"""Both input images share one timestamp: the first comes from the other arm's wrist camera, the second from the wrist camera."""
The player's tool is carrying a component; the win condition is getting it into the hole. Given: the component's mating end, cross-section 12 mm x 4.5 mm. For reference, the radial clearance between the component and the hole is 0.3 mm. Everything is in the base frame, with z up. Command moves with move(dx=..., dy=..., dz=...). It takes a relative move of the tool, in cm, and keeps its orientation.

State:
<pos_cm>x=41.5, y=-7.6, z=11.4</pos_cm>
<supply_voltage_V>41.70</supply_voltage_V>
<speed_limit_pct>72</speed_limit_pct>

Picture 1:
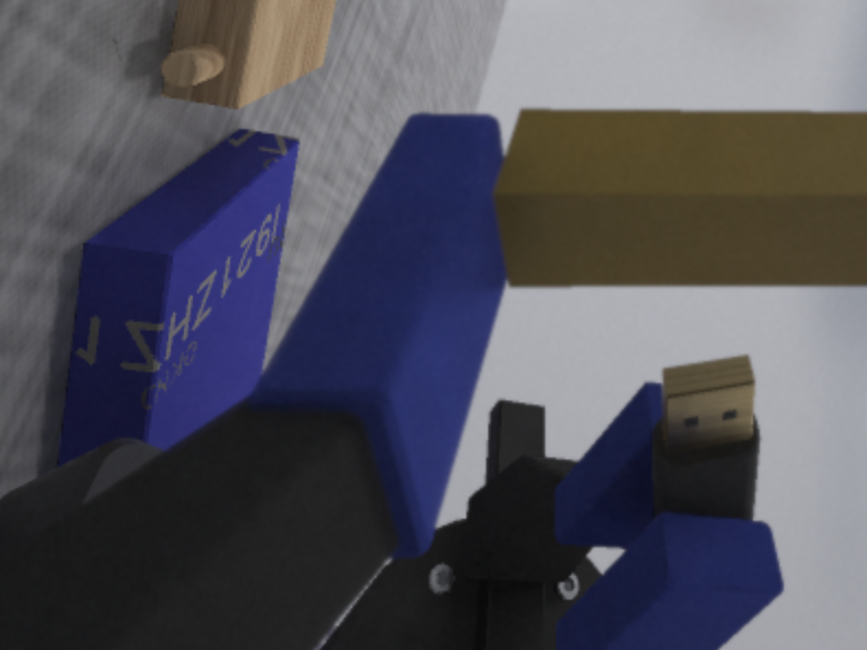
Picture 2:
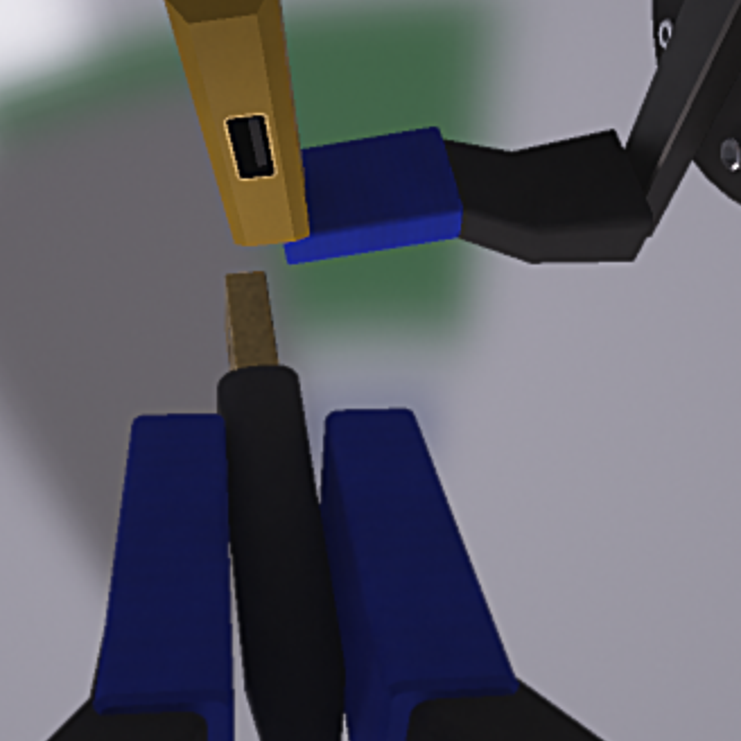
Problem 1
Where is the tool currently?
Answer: x=41.5, y=-7.6, z=11.4
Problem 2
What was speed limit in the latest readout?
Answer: 72%
